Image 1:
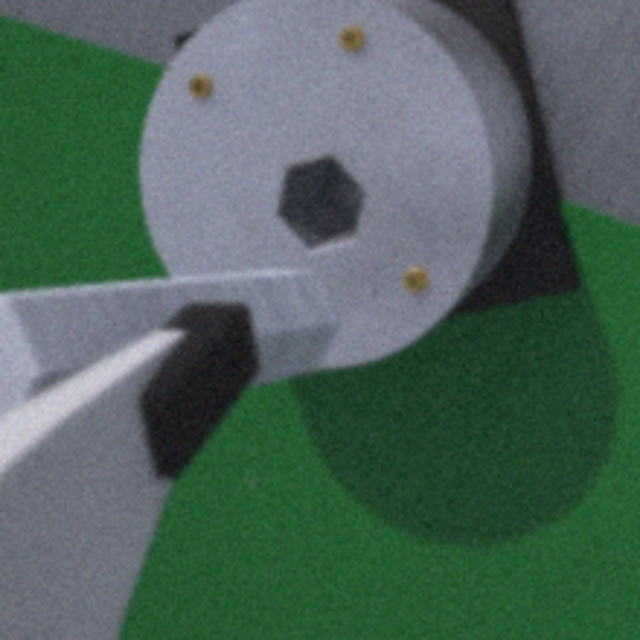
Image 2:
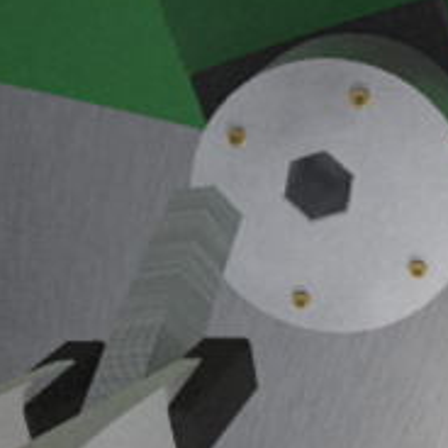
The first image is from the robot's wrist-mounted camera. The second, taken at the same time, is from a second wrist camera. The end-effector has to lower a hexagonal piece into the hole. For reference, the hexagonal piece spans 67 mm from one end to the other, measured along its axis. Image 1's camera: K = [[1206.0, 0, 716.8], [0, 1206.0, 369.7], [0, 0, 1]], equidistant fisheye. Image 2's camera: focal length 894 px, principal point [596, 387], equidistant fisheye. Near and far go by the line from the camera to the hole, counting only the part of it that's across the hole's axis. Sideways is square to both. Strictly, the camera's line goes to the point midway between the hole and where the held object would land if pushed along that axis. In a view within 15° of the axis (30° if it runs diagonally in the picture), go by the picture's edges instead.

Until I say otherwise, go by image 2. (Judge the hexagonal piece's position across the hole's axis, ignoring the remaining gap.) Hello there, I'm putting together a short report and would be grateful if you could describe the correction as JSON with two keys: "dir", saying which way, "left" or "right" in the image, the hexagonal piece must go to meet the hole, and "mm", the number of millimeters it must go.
{"dir": "right", "mm": 11.9}
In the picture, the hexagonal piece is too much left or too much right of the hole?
Too much left
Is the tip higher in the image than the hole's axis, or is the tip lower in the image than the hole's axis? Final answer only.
Higher
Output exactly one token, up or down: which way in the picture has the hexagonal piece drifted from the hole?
up
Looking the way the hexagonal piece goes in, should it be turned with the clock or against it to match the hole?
Against it
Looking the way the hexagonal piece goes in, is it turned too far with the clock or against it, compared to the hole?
With it
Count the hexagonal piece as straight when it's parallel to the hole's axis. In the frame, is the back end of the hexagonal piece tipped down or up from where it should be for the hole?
down
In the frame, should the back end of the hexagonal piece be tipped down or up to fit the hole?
up
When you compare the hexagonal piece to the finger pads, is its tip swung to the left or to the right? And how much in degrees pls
8° left
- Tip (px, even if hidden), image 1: [293, 319]
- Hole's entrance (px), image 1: [319, 204]
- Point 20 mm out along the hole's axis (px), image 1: [273, 225]
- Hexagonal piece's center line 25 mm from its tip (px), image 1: [202, 334]
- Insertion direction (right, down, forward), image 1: [0.06, -0.29, 0.95]
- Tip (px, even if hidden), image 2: [202, 218]
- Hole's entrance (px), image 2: [317, 186]
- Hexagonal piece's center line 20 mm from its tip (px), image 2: [178, 281]
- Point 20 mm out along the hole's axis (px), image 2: [296, 219]
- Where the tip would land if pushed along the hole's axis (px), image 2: [262, 150]
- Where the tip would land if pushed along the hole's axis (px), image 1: [385, 259]
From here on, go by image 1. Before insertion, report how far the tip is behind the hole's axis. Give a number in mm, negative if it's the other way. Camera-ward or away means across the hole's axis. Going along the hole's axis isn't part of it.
-6.4
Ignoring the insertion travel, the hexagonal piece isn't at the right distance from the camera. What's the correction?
Move it farther from the camera.
